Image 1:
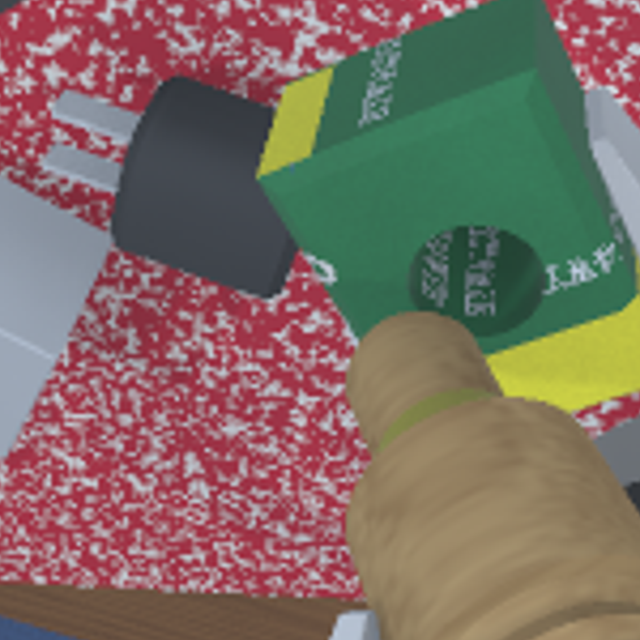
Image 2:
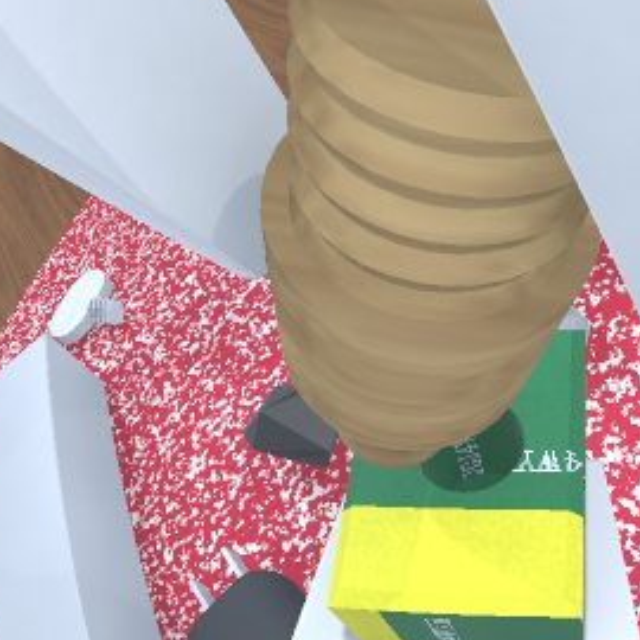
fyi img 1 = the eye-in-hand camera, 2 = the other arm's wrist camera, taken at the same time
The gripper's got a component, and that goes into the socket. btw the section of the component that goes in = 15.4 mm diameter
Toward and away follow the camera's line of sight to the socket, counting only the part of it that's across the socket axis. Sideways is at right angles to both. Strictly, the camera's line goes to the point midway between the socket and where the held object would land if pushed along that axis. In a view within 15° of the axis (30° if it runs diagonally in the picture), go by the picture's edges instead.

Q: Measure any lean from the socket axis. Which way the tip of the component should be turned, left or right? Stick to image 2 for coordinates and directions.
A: It should be turned to the right.
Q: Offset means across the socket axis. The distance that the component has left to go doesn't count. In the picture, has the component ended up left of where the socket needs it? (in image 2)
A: Yes
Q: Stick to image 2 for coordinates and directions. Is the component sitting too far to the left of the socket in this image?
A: Yes
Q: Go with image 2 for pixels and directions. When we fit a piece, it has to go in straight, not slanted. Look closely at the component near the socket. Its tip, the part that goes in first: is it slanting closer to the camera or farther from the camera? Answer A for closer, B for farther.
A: B
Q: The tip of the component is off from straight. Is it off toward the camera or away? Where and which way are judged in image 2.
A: away
